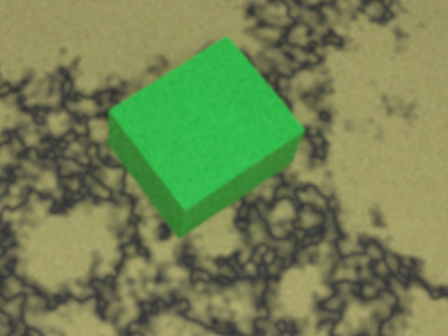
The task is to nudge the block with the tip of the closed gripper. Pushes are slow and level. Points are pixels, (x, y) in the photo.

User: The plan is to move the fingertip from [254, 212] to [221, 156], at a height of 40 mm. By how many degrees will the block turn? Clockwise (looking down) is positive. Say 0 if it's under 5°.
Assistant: 0
